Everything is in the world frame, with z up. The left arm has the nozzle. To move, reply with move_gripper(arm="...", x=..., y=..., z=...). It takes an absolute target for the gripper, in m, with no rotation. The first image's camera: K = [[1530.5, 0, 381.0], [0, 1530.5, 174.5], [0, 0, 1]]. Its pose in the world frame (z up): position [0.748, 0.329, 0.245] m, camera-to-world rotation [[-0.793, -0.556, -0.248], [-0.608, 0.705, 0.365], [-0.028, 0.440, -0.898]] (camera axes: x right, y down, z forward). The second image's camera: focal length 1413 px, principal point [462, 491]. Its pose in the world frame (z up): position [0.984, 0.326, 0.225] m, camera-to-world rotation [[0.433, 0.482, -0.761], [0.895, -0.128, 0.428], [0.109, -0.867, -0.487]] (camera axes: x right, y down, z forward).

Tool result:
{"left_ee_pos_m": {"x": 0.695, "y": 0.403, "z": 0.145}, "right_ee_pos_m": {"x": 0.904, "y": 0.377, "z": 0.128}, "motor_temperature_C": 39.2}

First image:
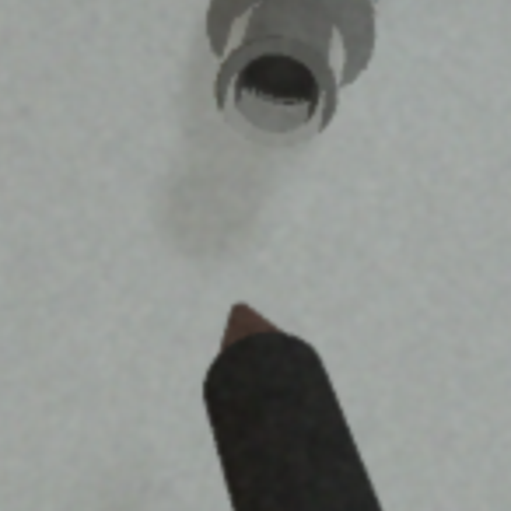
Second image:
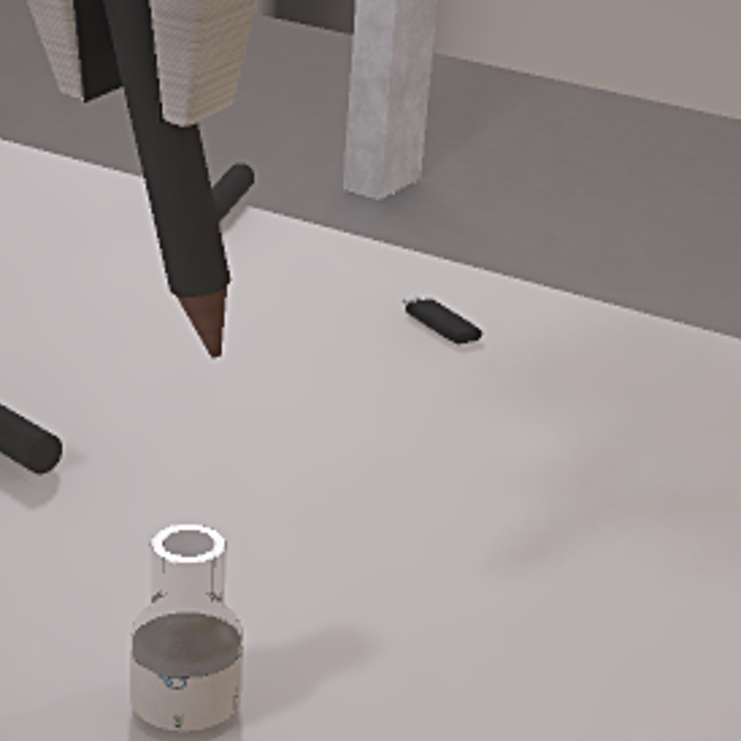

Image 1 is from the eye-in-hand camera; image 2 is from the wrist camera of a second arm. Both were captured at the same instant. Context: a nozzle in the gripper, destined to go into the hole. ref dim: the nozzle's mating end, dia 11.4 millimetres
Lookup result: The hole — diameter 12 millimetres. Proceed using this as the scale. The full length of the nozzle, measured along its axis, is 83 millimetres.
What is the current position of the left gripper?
{"x": 0.695, "y": 0.403, "z": 0.145}
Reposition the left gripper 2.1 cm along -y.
move_gripper(arm="left", x=0.695, y=0.382, z=0.145)
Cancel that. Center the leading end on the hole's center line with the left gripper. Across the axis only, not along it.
move_gripper(arm="left", x=0.700, y=0.396, z=0.145)
